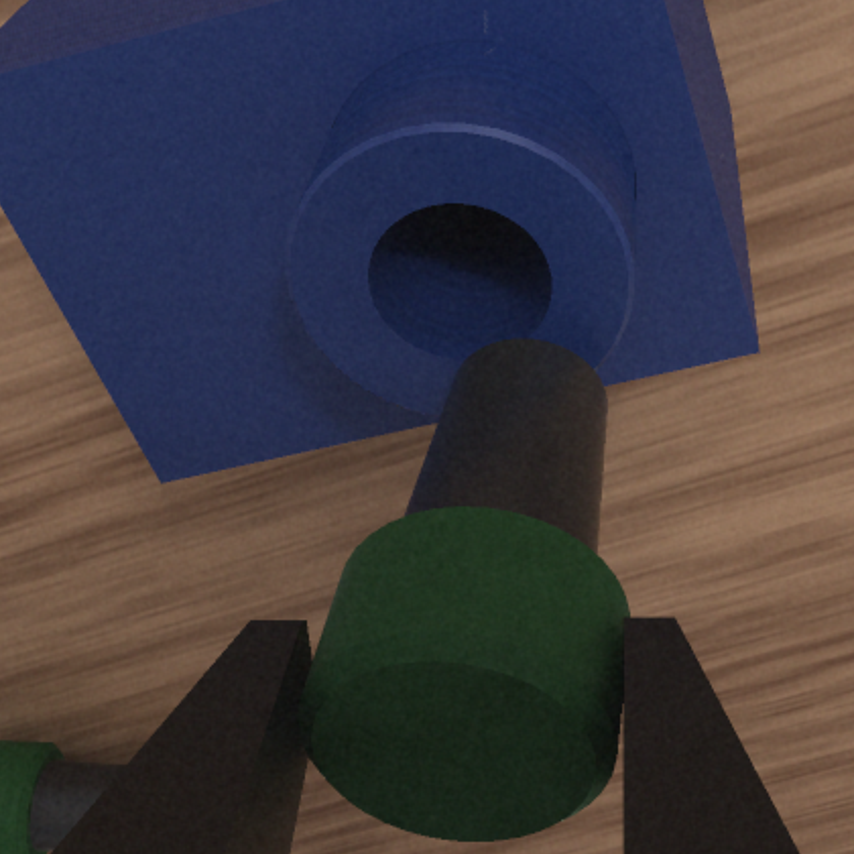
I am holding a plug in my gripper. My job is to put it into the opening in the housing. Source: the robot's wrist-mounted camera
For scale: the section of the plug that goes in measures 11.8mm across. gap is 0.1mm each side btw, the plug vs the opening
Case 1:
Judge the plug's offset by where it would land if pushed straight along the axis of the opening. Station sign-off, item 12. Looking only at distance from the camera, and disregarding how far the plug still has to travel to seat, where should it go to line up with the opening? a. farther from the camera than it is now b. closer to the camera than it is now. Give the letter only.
b
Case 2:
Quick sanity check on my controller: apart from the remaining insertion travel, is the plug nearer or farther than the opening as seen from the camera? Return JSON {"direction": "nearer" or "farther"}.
{"direction": "farther"}
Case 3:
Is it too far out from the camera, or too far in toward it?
Too far out from the camera, 6.9 mm.
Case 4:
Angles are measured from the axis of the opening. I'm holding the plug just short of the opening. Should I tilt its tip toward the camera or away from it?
Away from the camera.
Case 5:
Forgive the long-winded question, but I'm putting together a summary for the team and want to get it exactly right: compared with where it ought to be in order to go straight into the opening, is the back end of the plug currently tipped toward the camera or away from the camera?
Away
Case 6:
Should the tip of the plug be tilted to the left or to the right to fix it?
The tip should be tilted to the left.
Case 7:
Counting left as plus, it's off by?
-5.7 mm
